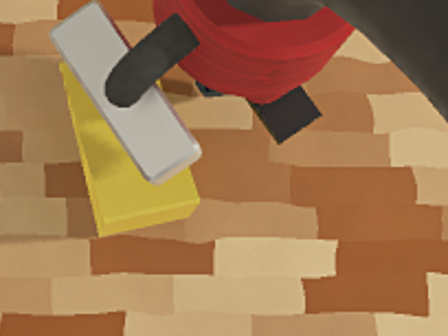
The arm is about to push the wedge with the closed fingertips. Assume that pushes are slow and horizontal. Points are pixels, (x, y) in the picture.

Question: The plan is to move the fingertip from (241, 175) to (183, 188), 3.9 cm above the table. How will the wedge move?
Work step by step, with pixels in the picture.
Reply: In the picture, it goes mostly left.
The center of mass is at (131, 159). Projected to the push's height, it's at (135, 150).
The push's line passes below the center of mass.
Pushing left, below the center of mass, turns it clockwise.
Answer: It slides, and turns clockwise by about 10° (seen from above).
